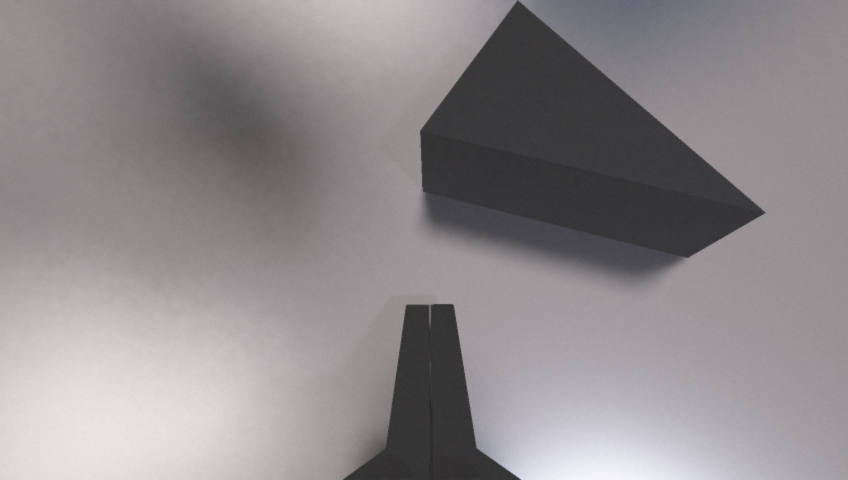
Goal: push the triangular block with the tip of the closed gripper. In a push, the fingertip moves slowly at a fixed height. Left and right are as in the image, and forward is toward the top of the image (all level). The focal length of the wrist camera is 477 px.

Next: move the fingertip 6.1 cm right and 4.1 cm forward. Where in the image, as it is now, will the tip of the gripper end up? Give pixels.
(640, 176)

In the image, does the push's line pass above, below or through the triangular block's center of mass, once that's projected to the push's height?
Below it

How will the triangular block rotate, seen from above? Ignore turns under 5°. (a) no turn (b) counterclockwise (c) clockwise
b
